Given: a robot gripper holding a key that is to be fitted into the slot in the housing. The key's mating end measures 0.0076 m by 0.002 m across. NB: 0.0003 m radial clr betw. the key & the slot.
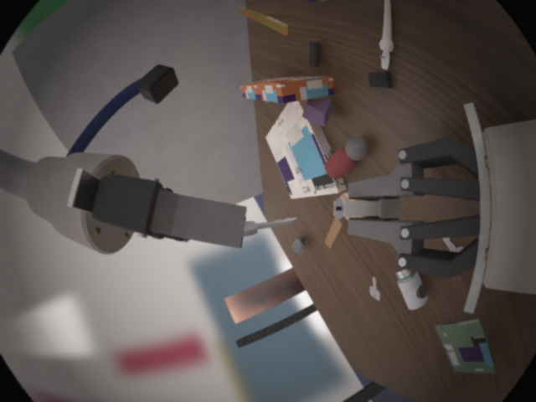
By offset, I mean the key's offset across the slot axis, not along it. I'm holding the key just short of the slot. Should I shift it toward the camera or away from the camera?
I should shift it toward the camera.
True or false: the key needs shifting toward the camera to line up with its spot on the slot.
True
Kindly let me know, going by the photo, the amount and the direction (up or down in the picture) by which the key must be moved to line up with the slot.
Up, 6.6 mm
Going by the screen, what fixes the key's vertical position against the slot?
Bring it higher
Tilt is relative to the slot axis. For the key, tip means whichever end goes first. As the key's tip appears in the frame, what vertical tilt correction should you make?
Tip tilted down
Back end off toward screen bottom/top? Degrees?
Toward screen bottom, 9°
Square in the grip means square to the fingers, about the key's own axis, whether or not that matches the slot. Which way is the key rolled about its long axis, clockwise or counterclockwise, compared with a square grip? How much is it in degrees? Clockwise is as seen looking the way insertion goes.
Hard to tell from this view: somewhere between 36° clockwise and 2° counterclockwise. A closer look or another angle would help.
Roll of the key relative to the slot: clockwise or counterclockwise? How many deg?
Can't tell exactly from this view: somewhere between 29° clockwise and 8° counterclockwise. A closer look or another angle would help.
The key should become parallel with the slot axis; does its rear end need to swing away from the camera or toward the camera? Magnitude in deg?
Away, 1°
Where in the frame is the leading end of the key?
[296, 219]
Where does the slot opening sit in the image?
[338, 208]
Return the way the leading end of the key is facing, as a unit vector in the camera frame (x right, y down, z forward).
[0.98, -0.15, 0.13]
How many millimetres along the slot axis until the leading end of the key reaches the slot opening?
26.8 mm
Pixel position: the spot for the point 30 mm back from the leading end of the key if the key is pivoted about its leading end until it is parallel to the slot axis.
[246, 219]
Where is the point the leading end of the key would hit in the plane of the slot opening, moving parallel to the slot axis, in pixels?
[336, 219]
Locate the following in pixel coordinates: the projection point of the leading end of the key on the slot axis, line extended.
[298, 208]
